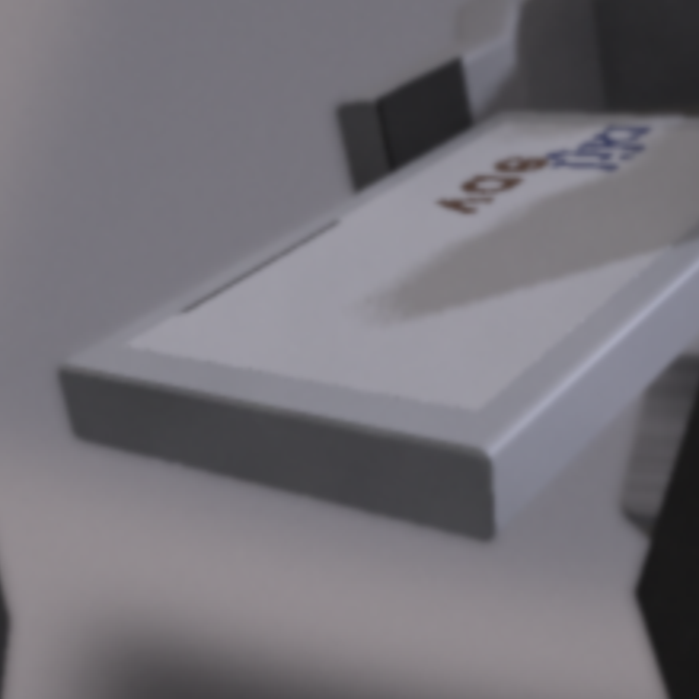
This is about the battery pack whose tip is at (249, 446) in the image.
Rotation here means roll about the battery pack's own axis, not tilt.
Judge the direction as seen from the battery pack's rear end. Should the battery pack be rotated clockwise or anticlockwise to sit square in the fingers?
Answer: clockwise
